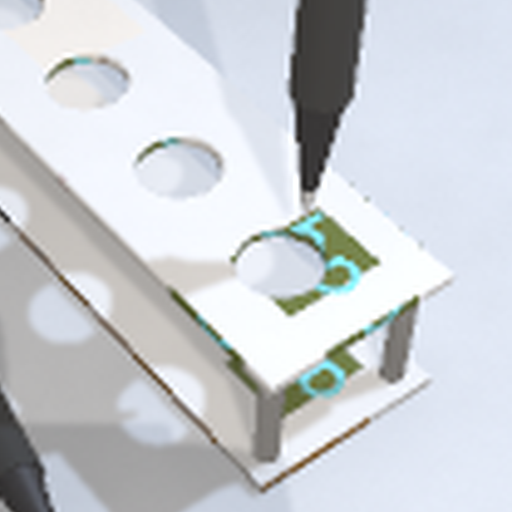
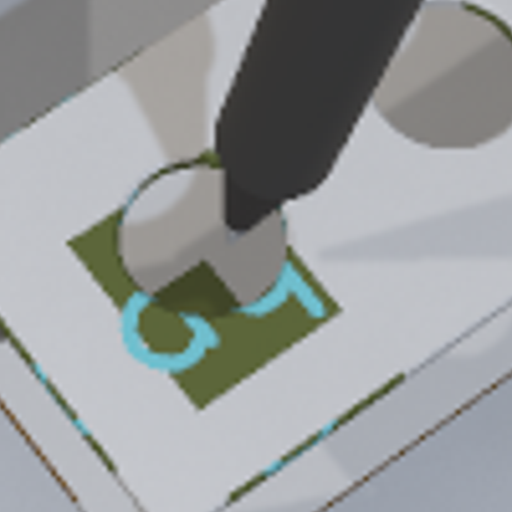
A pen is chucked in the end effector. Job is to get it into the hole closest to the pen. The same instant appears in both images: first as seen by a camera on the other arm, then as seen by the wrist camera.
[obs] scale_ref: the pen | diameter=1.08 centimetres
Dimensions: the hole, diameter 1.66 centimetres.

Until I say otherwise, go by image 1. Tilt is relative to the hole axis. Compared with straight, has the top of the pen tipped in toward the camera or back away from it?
It has tipped 8 degrees back away from the camera.
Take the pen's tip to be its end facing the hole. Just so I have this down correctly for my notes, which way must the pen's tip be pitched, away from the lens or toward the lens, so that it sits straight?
Away
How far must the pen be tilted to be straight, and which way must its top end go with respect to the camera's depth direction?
8 degrees, top end toward the camera
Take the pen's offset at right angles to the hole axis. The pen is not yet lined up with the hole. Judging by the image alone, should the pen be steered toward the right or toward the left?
Toward the left
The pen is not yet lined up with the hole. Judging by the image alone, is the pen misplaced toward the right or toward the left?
Toward the right
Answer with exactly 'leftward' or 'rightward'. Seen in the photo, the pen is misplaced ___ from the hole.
rightward
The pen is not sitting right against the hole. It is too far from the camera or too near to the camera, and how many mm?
Too far from the camera, by 3 mm.
